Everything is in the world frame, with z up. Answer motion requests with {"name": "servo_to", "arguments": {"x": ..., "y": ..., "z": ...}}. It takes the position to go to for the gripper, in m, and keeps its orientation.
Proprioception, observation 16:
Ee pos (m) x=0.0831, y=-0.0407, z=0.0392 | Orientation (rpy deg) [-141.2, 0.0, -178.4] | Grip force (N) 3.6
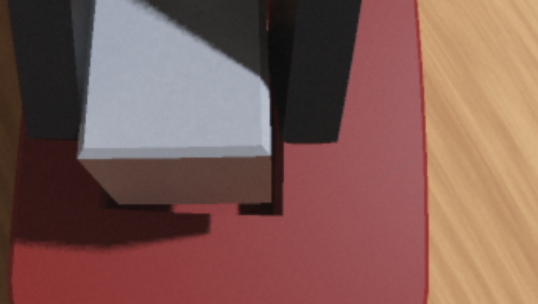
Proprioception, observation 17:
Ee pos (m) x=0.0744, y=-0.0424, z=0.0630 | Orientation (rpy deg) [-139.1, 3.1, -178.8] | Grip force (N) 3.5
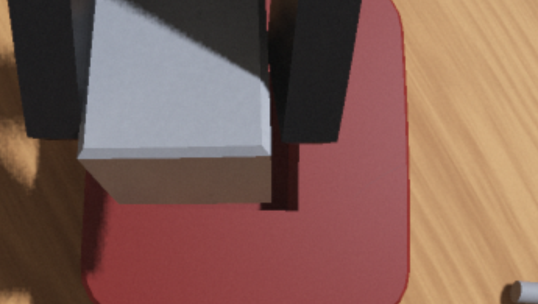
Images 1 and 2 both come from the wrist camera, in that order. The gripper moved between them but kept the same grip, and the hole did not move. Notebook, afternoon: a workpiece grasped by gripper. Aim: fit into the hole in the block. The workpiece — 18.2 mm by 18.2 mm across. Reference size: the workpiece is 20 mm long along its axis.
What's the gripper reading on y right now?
-0.0424 m
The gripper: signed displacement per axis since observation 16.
x=-0.0087, y=-0.0017, z=0.0238
